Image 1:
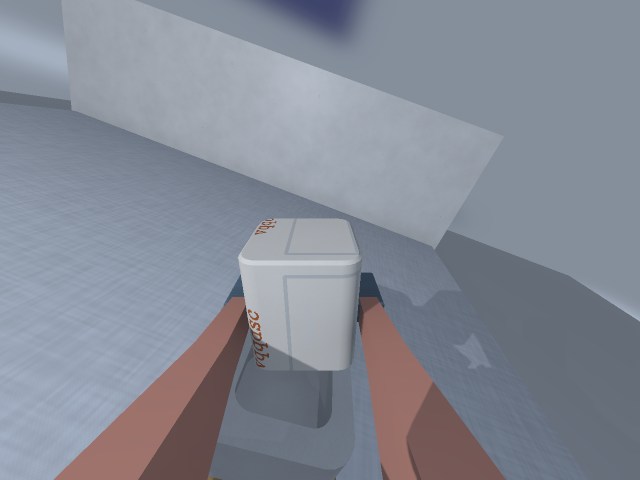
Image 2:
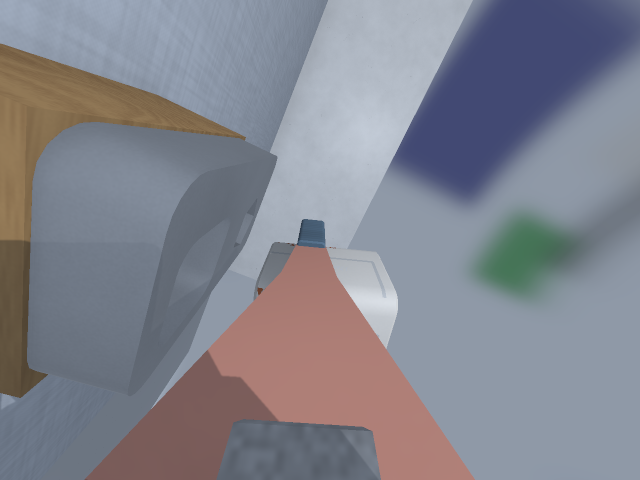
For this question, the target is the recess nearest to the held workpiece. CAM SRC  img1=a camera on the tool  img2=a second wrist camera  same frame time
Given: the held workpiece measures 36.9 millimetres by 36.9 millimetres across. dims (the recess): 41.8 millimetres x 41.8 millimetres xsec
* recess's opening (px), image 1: (290, 370)
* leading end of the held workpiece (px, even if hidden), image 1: (306, 332)
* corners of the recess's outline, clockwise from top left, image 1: (259, 324), (332, 346), (331, 433), (227, 406)
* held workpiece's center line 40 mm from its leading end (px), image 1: (303, 247)
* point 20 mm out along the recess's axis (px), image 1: (302, 341)
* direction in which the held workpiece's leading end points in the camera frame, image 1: [0.00, 0.91, 0.42]
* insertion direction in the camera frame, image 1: [-0.32, 0.86, 0.41]
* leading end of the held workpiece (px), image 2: (264, 298)
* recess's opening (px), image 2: (199, 274)
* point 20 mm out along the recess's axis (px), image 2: (250, 293)
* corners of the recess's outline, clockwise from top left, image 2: (183, 251), (234, 211), (208, 287), (153, 359)
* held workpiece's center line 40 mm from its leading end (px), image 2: (365, 307)
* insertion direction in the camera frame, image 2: [-0.91, -0.39, -0.16]
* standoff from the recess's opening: 25.7 mm
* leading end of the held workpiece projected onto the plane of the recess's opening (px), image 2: (199, 274)
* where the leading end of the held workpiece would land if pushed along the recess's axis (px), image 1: (289, 370)
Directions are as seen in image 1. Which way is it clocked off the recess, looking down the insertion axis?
Counterclockwise
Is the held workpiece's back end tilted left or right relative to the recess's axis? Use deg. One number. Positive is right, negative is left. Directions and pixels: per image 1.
-18
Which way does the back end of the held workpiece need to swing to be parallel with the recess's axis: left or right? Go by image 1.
right
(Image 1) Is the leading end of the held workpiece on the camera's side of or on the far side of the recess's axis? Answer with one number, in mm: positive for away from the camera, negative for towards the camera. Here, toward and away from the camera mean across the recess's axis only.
0.0
